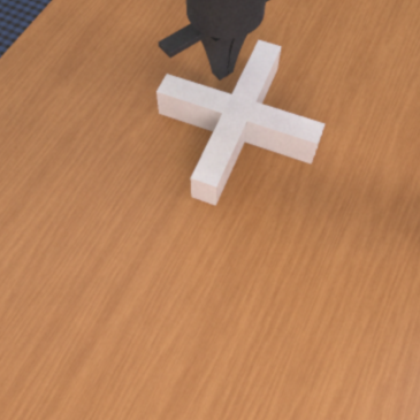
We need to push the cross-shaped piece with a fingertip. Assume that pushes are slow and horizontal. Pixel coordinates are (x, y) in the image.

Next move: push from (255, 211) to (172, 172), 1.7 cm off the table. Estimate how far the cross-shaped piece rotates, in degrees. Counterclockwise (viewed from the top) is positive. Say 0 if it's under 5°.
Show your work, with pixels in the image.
In the image, it goes mostly left.
The center of mass is at (238, 118).
The push's line passes below the center of mass.
Pushing left, below the center of mass, turns it clockwise.
Answer: -26
